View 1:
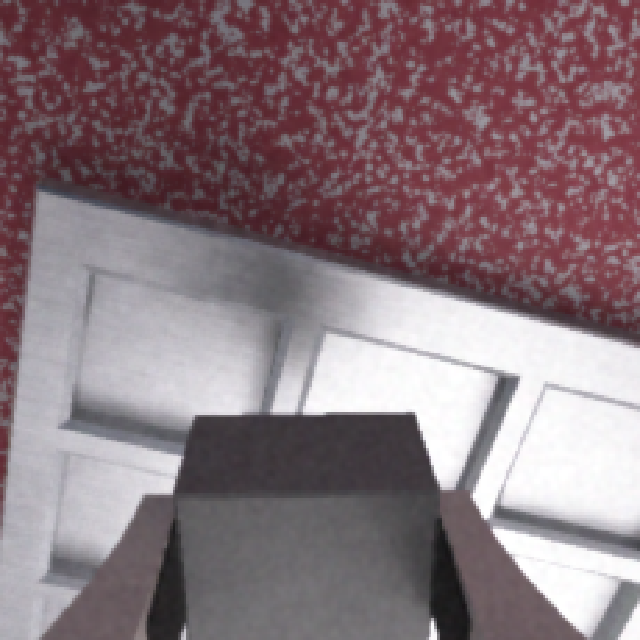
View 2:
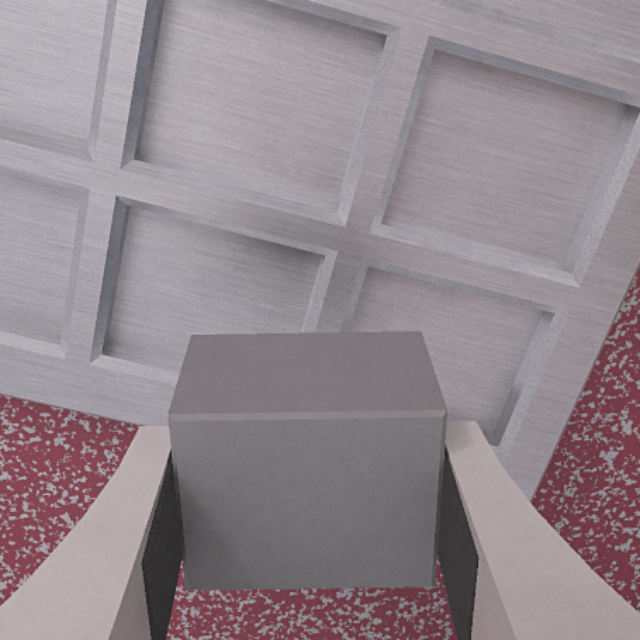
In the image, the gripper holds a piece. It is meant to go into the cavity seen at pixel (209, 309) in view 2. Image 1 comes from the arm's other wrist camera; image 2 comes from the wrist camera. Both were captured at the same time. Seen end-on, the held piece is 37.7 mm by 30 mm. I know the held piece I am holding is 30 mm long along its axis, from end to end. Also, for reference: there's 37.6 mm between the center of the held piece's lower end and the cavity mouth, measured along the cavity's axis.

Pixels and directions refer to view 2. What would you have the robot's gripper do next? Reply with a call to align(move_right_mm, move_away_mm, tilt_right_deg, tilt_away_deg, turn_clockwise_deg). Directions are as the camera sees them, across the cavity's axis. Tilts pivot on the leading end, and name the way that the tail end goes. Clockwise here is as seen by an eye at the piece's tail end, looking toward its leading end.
align(-20.7, -2.0, 0, 0, 16)

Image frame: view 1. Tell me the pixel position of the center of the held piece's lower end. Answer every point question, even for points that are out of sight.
[306, 488]

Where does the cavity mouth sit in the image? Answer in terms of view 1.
[395, 428]

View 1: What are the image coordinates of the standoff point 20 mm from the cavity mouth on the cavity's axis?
[406, 468]

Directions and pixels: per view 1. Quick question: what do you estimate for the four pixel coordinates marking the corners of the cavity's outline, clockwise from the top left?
[326, 335], [510, 381], [458, 512], [287, 472]

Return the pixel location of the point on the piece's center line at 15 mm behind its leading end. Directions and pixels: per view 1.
[306, 531]

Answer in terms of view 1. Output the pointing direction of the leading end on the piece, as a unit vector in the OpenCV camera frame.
[0.00, -0.47, 0.88]

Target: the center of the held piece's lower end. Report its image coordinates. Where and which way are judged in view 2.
[307, 412]

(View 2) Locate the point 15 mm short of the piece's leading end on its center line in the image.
[308, 455]

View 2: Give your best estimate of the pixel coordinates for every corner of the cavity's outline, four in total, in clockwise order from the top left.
[124, 207], [325, 258], [285, 401], [99, 358]

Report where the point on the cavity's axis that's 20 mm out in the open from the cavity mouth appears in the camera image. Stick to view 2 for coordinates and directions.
[199, 347]

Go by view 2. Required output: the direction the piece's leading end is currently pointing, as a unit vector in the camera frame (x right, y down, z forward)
[0.00, -0.47, 0.88]

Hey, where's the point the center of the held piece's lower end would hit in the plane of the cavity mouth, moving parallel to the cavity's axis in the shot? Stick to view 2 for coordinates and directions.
[306, 330]

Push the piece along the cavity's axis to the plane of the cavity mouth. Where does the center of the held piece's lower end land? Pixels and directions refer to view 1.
[304, 408]
